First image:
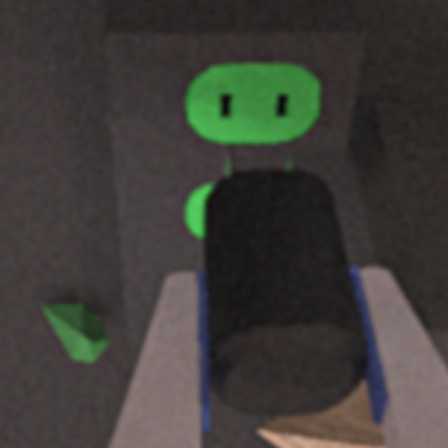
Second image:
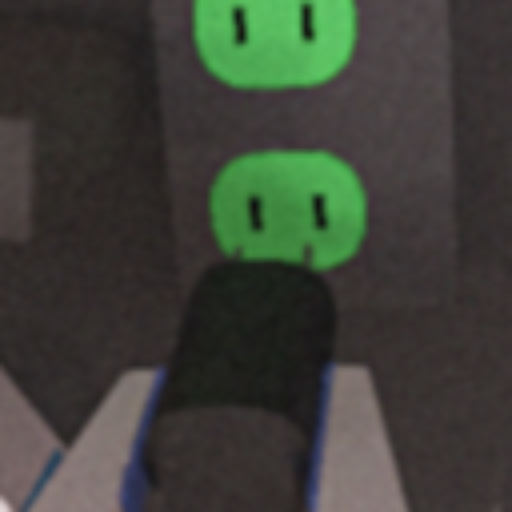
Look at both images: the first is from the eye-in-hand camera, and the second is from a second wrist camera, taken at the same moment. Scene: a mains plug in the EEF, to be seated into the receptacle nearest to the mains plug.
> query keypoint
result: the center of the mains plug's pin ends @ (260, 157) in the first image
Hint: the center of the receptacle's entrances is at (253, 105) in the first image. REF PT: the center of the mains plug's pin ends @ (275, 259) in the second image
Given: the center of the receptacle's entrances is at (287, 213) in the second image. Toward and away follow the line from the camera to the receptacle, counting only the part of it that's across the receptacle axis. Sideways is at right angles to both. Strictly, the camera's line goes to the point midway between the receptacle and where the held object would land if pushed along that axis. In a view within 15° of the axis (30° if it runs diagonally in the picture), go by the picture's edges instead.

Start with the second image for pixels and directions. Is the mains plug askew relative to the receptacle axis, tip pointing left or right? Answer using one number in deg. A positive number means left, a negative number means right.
4
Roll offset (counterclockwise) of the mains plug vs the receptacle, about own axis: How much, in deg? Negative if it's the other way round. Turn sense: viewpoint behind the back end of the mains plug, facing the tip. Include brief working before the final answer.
Across its tip, its midline runs from (237, 260) to (314, 258)
Matched to the receptacle, that would run from (237, 260) to (314, 257)
So it's rolled about 0°
Answer: 0
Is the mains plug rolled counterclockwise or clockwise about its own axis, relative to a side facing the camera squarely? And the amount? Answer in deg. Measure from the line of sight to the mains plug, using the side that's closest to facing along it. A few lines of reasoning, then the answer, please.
Across its tip, its midline runs from (237, 260) to (314, 258)
Square to the camera, that would run from (237, 250) to (313, 267)
So it's rolled about 17° counterclockwise
Answer: 17° counterclockwise
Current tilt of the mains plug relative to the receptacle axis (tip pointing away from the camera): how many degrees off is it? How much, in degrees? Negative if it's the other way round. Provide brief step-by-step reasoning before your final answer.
If it were straight, the mains plug would be seen about 22° from end-on
It's seen about 31° from end-on
Its back end leans 31 - 22 = 9° away from the camera, so its tip points toward the camera
Answer: -9
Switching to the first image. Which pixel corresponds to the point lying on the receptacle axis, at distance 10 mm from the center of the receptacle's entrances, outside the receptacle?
(257, 136)
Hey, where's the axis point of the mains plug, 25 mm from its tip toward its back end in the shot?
(270, 235)
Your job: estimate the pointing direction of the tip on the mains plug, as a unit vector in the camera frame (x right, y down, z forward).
[0.00, -0.44, 0.90]
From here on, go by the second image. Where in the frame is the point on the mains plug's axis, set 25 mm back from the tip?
(258, 336)
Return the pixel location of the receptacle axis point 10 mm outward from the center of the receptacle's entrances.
(280, 230)
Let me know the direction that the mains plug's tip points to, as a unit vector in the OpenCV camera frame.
[0.00, -0.54, 0.84]
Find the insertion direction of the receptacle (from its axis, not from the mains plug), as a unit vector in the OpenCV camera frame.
[0.00, -0.40, 0.92]
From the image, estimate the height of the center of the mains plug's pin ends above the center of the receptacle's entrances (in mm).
18.9
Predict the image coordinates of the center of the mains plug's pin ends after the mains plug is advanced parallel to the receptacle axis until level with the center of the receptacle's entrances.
(288, 224)
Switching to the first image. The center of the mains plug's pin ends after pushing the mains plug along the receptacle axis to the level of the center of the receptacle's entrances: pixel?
(254, 98)
